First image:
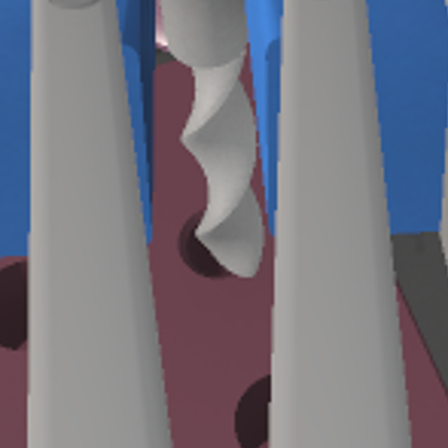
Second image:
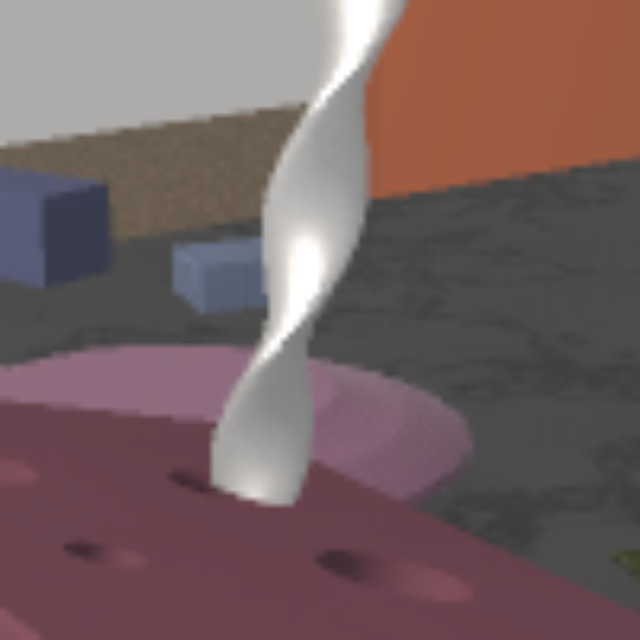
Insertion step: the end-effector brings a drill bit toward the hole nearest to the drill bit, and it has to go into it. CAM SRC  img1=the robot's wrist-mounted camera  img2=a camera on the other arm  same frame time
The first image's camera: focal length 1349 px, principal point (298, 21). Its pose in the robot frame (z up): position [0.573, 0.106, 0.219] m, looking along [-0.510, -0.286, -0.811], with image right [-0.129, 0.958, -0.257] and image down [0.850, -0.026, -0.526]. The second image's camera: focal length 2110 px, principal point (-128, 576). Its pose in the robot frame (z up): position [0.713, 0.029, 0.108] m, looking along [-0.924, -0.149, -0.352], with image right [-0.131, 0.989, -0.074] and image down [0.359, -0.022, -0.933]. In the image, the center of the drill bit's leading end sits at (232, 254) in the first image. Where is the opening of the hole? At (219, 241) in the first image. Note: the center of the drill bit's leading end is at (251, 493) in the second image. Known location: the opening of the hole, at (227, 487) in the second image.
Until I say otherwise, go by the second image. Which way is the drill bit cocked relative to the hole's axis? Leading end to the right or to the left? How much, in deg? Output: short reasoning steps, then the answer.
Leading end at (251, 493)
30 mm back along its center line: (314, 209)
If it were straight, that would be at (315, 210)
The difference has a component of 1.3 px to the left
At about 9.98 px/mm, that's 1.3 / 9.98 = 0.1 mm
Its rear end leans asin(0.1 / 30) = 0° that way
Final answer: 0 degrees

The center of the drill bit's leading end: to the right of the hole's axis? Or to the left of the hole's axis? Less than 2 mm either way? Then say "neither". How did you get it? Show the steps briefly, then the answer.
Leading end at (251, 493), hole at (227, 487)
Gap along the axis ≈ 0.2 mm
Pushed straight in, it lands at (250, 495)
Its miss has a component of 24.2 px to the right
Scale that way ≈ 9.57 px/mm
Offset = 24.2 / 9.57 = 2.5 mm
Final answer: Right

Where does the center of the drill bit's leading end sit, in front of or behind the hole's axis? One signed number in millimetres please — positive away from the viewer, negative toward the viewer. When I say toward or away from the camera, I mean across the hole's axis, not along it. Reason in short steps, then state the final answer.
The second image: leading end at (251, 493), hole at (227, 487)
The first image: leading end at (232, 254), hole at (219, 241)
Let g be the gap along the axis, d the offset away from the second image's camera, and s the offset to the right in the second image
s ≈ 2.5 mm
In the second image it looks -0.2 mm out along the axis: 0.98 g + 0.19 d = -0.2
In the first image it looks -2.3 mm out along the axis: 0.49 g + 0.81 d - 0.32 s = -2.3
Solving: g = 0.2 mm, d = -2.0 mm
Final answer: -2.0
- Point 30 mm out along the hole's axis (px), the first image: (206, 134)
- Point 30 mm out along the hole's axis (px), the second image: (290, 206)
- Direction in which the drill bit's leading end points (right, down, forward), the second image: [-0.17, 0.95, 0.25]
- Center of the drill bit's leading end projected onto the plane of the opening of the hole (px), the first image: (232, 255)
